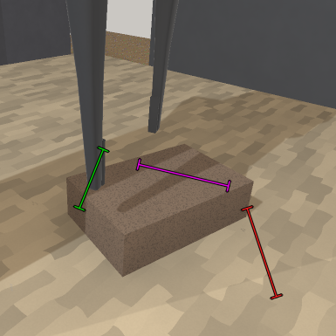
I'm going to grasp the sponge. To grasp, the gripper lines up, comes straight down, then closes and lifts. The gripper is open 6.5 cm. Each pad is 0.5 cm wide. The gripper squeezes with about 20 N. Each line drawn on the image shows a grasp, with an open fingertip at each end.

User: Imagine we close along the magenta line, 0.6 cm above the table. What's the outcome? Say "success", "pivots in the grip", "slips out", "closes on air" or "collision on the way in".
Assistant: slips out
